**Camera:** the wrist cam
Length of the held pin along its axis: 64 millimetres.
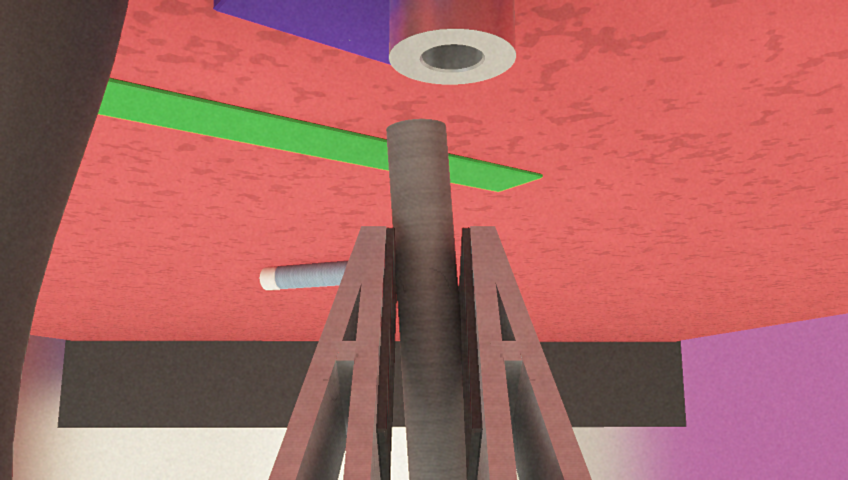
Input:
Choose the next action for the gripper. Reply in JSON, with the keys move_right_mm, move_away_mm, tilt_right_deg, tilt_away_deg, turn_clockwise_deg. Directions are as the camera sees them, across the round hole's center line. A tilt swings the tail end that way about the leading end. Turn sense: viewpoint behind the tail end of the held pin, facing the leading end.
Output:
{"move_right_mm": 6.9, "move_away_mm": 1.1, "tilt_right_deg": -4, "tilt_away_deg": -3, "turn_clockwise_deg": 0}
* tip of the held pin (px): (416, 127)
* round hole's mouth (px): (452, 59)
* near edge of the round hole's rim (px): (453, 45)
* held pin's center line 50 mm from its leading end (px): (435, 398)
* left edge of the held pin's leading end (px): (386, 130)
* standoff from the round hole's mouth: 14.3 mm
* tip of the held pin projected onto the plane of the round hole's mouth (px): (416, 56)
